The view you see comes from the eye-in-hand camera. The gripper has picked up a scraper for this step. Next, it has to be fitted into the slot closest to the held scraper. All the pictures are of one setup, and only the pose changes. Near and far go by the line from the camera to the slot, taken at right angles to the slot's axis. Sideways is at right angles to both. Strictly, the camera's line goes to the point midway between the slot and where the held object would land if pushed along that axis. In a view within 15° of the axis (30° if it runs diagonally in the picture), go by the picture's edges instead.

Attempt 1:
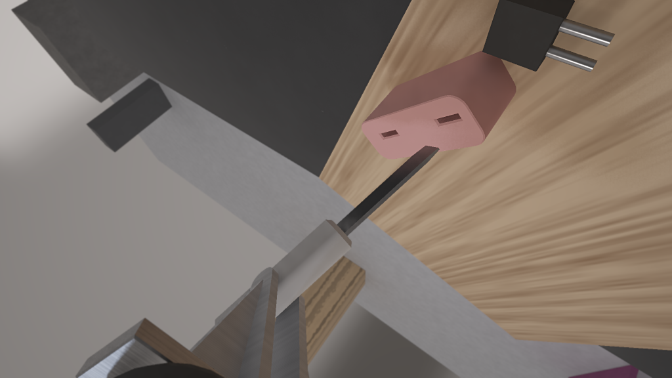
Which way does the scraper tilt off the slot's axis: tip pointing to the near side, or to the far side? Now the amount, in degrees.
17° to the near side

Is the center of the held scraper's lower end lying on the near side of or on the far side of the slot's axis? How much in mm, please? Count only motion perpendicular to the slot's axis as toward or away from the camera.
1.0 mm to the far side

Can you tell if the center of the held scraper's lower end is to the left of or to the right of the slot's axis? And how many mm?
2.0 mm right
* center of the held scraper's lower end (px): (432, 147)
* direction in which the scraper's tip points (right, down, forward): [0.74, -0.66, 0.09]

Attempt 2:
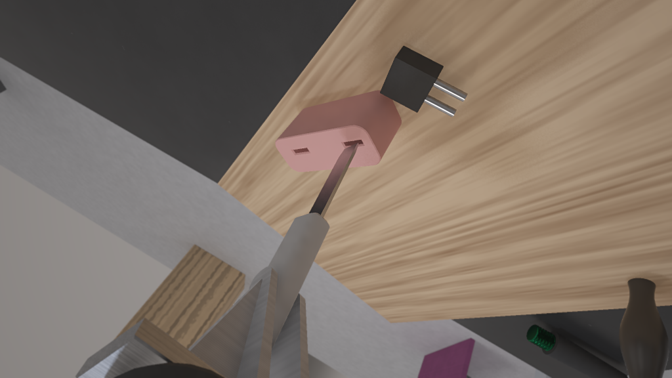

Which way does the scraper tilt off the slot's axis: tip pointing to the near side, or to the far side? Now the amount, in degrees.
2° to the far side

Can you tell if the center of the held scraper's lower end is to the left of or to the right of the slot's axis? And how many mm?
0.3 mm right
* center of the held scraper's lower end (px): (351, 146)
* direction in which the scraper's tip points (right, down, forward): [0.36, -0.71, 0.60]

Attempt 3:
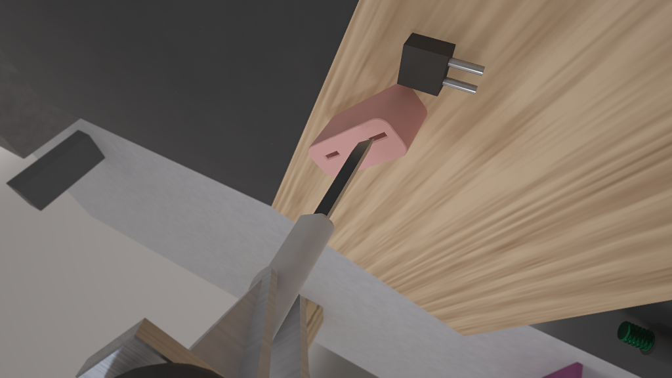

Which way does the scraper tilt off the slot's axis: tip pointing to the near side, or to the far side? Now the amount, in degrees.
2° to the near side

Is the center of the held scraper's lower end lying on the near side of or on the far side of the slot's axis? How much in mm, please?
6.0 mm to the near side

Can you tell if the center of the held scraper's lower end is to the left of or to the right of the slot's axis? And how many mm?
4.3 mm left
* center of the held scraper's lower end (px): (366, 141)
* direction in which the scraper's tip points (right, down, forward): [0.45, -0.74, 0.51]

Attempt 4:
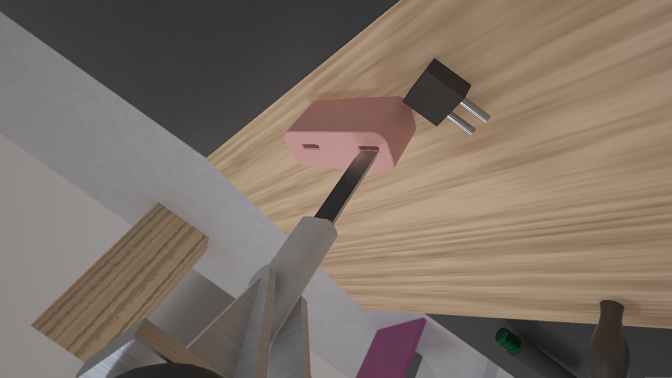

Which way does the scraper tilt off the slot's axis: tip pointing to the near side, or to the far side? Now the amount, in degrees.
0°

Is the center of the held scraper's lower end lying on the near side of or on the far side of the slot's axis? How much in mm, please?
1.5 mm to the near side

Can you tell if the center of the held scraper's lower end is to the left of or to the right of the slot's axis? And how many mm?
1.5 mm right
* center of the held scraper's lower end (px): (369, 151)
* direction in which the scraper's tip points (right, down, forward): [0.47, -0.68, 0.56]

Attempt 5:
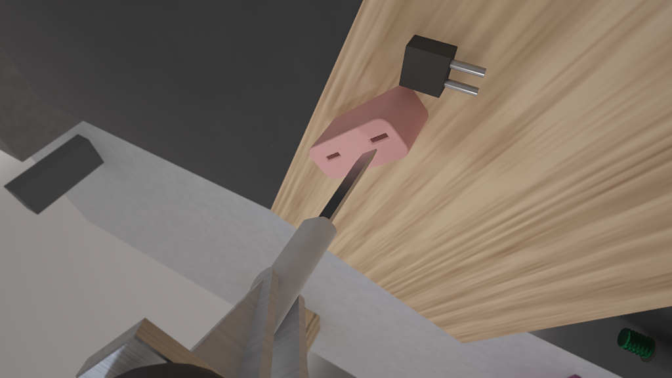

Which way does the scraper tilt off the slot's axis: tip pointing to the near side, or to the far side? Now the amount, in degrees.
0°

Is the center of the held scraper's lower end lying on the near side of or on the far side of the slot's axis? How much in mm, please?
0.0 mm

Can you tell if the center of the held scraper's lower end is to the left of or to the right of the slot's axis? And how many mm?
0.0 mm
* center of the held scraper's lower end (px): (369, 151)
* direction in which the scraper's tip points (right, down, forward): [0.47, -0.68, 0.56]
